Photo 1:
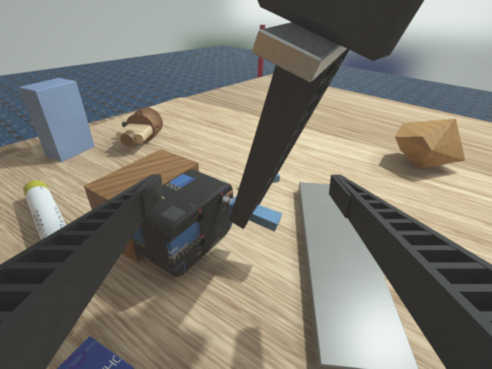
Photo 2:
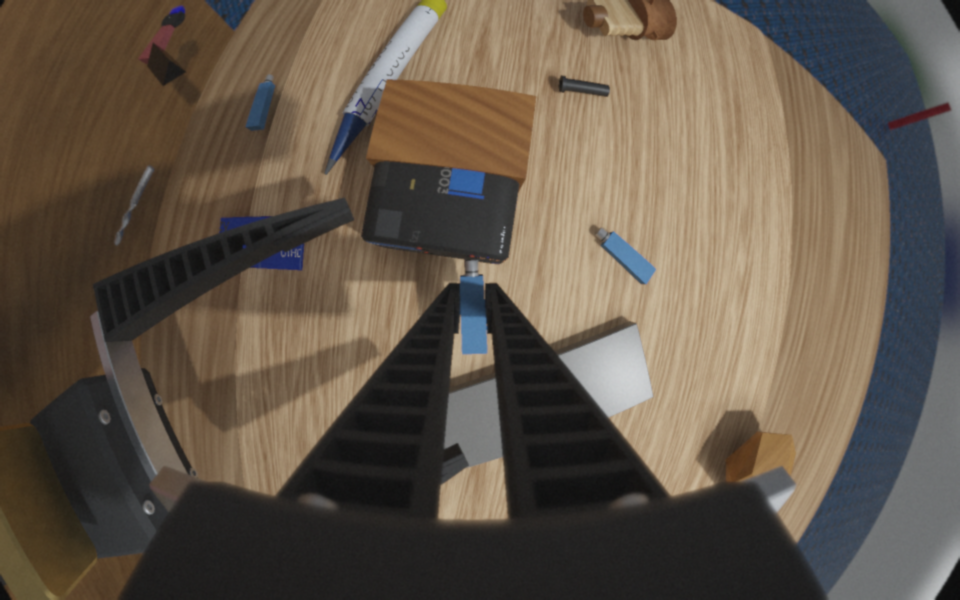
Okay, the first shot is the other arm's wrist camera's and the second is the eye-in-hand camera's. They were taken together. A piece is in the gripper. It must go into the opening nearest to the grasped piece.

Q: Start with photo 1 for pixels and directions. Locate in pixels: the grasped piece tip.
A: (223, 199)
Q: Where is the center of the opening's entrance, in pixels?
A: (221, 201)
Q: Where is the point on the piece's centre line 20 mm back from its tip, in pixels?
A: (252, 211)
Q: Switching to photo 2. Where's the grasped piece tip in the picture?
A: (471, 260)
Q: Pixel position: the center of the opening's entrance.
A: (471, 256)
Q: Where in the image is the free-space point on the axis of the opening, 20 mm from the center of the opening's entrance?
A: (463, 307)
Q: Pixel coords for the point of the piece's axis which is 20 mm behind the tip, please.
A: (473, 310)
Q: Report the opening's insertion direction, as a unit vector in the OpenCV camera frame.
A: [0.15, -0.99, -0.04]
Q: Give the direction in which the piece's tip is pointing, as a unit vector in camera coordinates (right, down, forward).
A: [-0.04, -0.98, -0.20]
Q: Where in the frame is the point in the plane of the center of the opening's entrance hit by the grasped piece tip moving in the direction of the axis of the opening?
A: (471, 256)
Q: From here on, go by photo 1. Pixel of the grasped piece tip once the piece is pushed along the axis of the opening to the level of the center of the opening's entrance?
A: (221, 199)
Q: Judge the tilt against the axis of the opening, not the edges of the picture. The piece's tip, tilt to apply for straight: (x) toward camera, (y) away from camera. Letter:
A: y
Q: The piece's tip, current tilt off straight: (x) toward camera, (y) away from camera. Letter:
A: x
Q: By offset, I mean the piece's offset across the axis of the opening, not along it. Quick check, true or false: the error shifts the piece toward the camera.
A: True
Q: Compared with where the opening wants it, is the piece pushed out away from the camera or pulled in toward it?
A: Pulled in
